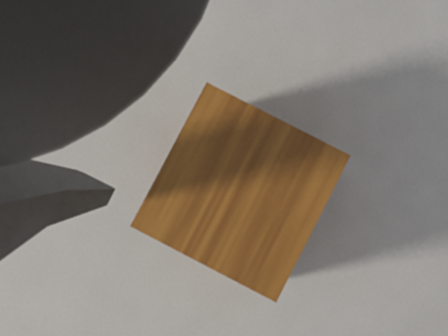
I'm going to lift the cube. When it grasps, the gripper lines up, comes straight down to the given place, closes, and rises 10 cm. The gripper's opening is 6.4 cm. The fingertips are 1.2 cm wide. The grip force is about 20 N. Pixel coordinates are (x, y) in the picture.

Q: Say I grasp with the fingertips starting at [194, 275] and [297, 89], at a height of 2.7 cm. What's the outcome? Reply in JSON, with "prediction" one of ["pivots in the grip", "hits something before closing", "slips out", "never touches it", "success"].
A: {"prediction": "success"}
